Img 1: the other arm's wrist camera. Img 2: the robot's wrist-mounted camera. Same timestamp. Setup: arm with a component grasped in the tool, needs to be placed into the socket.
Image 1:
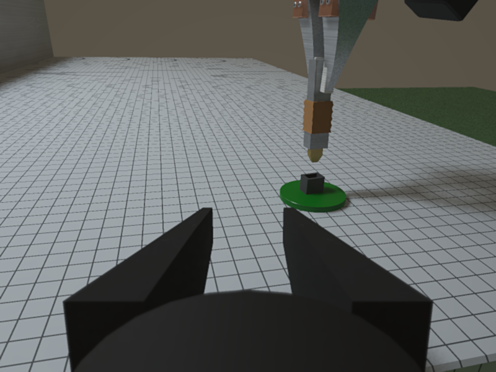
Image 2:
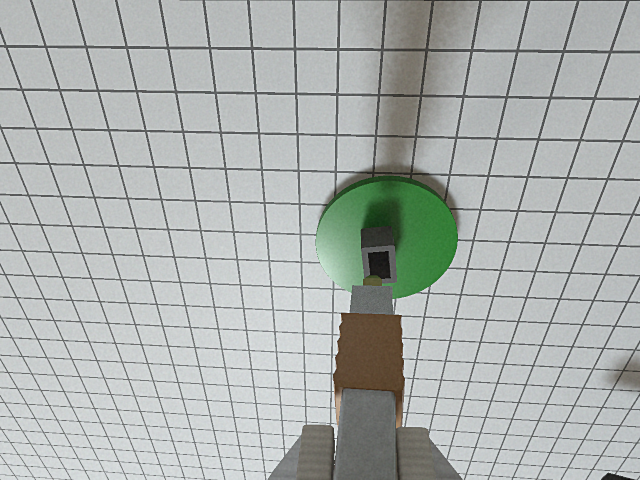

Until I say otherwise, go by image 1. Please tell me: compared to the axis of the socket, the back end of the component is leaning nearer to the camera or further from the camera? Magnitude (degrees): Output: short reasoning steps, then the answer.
If it were straight, the component would be seen about 71° from end-on
It's seen about 74° from end-on
Its back end leans 74 - 71 = 3° further from the camera, so its tip points nearer to the camera
So: further, 3 degrees

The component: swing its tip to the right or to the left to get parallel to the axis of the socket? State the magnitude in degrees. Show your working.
Tip at (314,161)
50 mm back along its center line: (318,98)
If it were straight, that would be at (321,98)
The difference has a component of 2.4 px to the left
At about 1.35 px/mm, that's 2.4 / 1.35 = 1.8 mm
Its back end leans asin(1.8 / 50) = 2° that way, so its tip points to the right
So: left, 2 degrees

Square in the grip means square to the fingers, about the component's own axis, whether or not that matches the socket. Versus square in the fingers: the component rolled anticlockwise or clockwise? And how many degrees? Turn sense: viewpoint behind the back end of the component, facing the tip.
0 degrees

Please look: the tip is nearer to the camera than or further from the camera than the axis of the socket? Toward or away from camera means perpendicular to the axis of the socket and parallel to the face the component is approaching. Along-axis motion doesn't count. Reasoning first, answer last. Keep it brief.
Image 1: tip at (314,161), socket at (312,175)
Image 2: tip at (373,280), socket at (379,265)
Let g be the gap along the axis, d the offset away from image 1's camera, and s the offset to the right in image 1
s ≈ 0.2 mm
In image 1 it looks 11.2 mm out along the axis: 0.93 g + 0.37 d = 11.2
In image 2 it looks -2.5 mm across the axis (right is positive): -0.84 d + 0.54 s = -2.5
Solving: g = 10.8 mm, d = 3.1 mm
So: further
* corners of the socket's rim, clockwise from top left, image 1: (304,175), (316,173), (321,176), (308,178)
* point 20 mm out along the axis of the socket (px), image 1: (315,152)
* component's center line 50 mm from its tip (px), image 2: (368,415)
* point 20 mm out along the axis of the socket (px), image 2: (382,302)
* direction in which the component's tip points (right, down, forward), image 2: [0.13, -0.54, 0.83]
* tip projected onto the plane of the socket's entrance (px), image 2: (371,262)
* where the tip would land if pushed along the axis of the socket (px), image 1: (313,174)

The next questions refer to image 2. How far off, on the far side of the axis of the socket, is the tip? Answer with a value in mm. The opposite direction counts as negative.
-1.8

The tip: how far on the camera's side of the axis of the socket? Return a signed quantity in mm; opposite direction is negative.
1.8

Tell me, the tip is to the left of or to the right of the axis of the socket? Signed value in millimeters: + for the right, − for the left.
-2.5

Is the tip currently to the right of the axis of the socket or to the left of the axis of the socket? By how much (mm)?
left, 2.5 mm
